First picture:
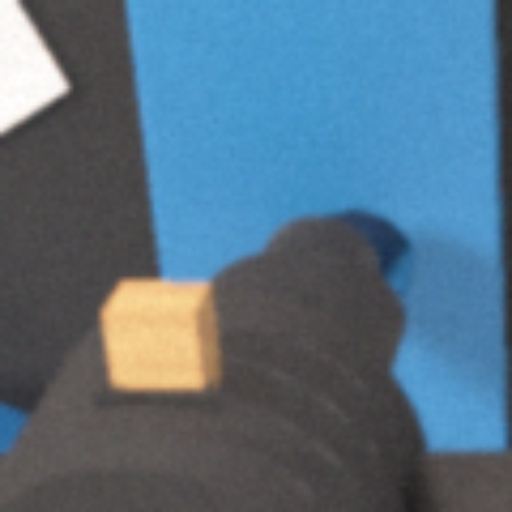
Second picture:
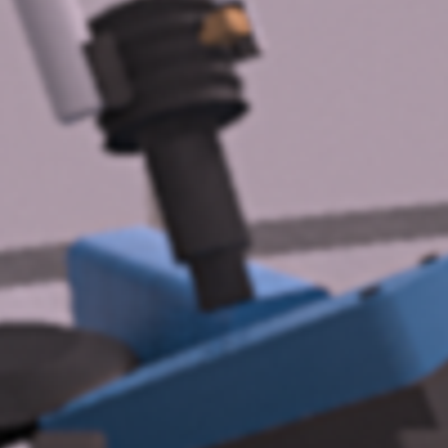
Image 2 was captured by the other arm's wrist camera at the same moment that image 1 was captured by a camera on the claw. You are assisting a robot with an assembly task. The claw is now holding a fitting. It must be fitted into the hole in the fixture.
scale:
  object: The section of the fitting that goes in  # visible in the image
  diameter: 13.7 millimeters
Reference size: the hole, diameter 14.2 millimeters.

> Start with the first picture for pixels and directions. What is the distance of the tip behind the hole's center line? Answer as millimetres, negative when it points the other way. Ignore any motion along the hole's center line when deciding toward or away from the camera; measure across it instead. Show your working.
The first picture: tip at x=321, y=268, hole at x=354, y=268
The second picture: tip at x=228, y=306, hole at x=221, y=346
Let g be the gap along the axis, d the offset away from the first picture's camera, and s the offset to the right in the first picture
s ≈ -3.8 mm
In the first picture it looks 0.0 mm out along the axis: 0.43 g + 0.9 d + 0.02 s = 0.0
In the second picture it looks 7.6 mm out along the axis: 1.0 g + 0.04 d - 0.04 s = 7.6
Solving: g = 7.6 mm, d = -3.5 mm
So: -3.5
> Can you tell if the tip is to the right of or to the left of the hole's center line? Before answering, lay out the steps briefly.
Tip at x=321, y=268, hole at x=354, y=268
Gap along the axis ≈ 7.6 mm
Pushed straight in, it lands at x=321, y=241
Its miss has a component of 32.7 px to the left
Scale that way ≈ 8.55 px/mm
Offset = 32.7 / 8.55 = 3.8 mm
So: left
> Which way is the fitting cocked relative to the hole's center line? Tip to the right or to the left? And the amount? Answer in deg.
right, 10°
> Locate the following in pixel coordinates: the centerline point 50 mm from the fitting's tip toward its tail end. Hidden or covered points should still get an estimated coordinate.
x=217, y=505
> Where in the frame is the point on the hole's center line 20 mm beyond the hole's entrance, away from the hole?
x=355, y=347
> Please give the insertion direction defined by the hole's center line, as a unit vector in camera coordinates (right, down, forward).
[0.06, -0.46, 0.88]
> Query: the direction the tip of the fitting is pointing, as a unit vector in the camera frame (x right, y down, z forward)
[0.24, -0.45, 0.86]
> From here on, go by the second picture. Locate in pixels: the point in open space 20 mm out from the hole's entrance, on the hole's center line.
x=186, y=264
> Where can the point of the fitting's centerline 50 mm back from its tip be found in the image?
x=169, y=101
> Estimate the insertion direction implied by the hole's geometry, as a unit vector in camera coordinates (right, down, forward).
[0.39, 0.92, 0.08]
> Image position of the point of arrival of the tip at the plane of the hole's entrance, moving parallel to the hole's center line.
x=242, y=337
